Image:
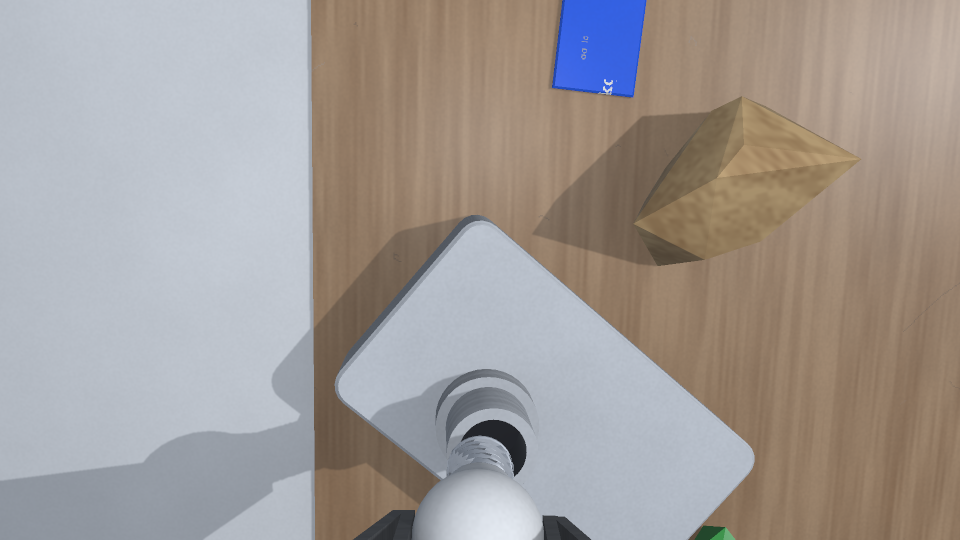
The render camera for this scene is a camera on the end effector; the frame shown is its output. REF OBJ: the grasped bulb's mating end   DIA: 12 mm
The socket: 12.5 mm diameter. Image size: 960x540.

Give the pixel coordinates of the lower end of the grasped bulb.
(480, 465)

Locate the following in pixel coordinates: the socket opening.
(492, 452)

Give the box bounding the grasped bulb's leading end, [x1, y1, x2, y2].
[448, 435, 512, 494]

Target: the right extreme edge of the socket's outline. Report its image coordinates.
(526, 446)

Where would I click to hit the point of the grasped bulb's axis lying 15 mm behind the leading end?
(479, 505)

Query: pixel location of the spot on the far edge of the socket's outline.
(498, 484)

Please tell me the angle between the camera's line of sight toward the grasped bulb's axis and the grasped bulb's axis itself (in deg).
25

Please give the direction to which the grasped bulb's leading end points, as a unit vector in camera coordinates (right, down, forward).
[0.02, -0.17, 0.98]

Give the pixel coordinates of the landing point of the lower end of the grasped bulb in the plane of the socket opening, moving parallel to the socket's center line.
(479, 460)

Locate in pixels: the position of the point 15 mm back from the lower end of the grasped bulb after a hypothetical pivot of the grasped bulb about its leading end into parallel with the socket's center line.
(486, 502)

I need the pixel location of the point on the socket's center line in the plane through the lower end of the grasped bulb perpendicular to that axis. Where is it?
(493, 456)

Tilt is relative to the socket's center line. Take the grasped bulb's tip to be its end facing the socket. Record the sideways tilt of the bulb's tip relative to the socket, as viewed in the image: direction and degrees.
Right, 5°

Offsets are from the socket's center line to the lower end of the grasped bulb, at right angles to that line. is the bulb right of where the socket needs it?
no

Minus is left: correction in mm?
2.6 mm

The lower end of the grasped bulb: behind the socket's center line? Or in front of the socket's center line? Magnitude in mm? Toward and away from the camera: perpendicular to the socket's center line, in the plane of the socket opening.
1.1 mm behind

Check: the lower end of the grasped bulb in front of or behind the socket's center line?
behind
